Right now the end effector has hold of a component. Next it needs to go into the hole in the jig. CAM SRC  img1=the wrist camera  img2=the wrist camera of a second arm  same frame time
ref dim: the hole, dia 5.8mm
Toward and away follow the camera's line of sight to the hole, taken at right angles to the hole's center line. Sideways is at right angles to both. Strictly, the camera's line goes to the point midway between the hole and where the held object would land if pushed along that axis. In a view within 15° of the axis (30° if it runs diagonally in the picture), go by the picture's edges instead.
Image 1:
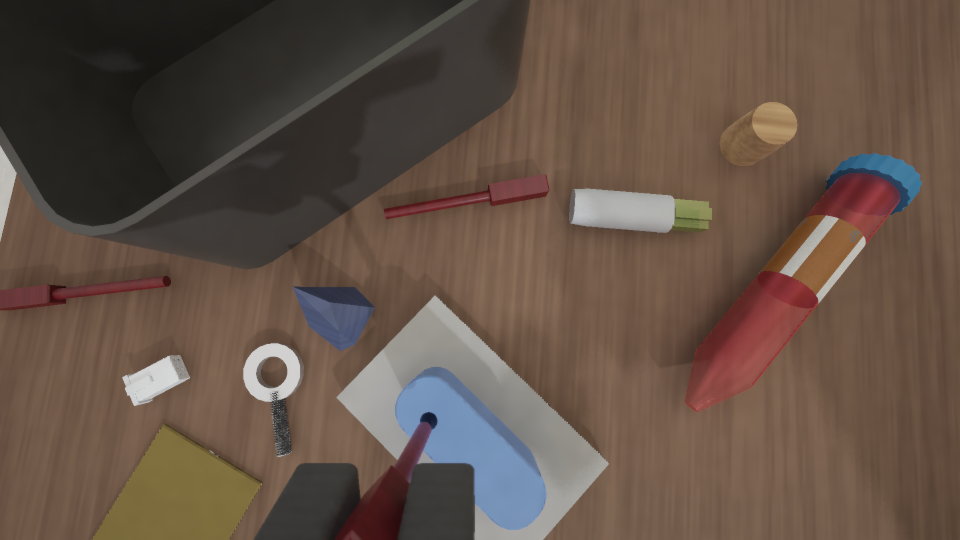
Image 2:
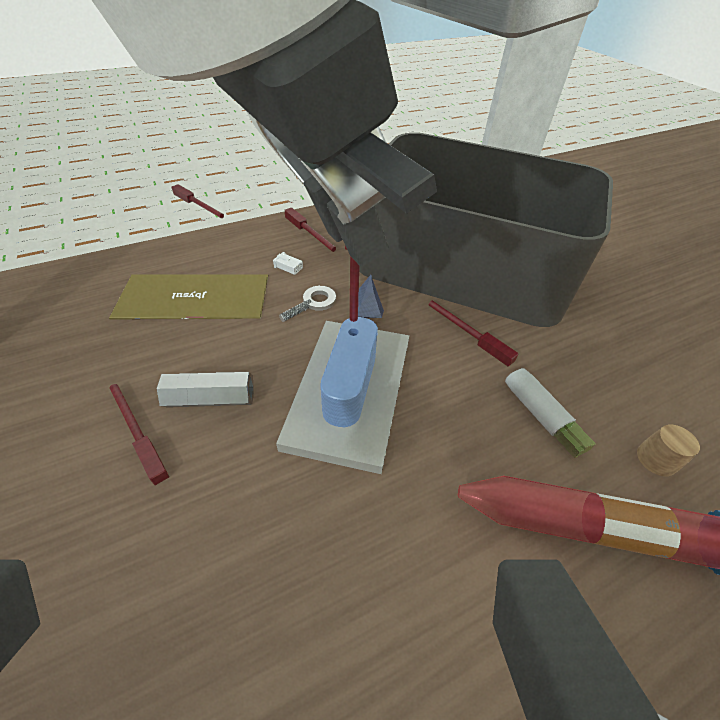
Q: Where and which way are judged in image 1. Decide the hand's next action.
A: It's lined up and straight, so guide it straight in.

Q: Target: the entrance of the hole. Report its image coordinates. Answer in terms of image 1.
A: [428, 421]

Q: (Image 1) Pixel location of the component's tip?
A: [424, 429]

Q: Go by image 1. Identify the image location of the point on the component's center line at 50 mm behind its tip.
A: [385, 505]

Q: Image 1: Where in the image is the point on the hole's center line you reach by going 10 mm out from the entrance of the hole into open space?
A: [424, 429]

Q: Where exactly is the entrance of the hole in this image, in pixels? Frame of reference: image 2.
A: [353, 332]

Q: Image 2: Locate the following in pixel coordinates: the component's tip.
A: [353, 318]

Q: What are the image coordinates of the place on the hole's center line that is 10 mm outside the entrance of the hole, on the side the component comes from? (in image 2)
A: [353, 318]

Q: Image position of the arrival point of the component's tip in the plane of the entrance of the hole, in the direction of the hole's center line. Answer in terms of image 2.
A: [353, 331]

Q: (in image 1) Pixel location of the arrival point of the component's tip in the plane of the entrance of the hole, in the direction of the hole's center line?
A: [428, 421]

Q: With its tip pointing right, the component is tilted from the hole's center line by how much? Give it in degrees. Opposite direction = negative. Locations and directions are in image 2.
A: 0
